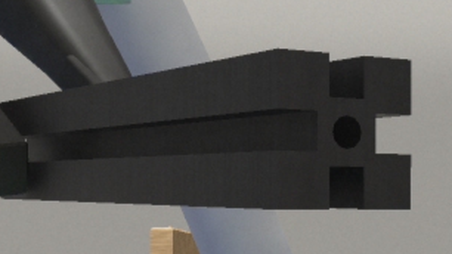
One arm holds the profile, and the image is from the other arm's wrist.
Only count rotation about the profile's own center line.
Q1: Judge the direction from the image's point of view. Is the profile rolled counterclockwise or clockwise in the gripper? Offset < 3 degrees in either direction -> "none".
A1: Clockwise
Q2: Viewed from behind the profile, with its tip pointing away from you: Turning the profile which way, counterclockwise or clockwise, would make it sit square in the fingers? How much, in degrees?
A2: 8 degrees clockwise
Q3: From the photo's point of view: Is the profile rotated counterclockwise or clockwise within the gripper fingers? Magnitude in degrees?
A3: 8 degrees clockwise
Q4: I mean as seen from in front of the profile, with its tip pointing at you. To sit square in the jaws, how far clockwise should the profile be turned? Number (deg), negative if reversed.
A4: -8
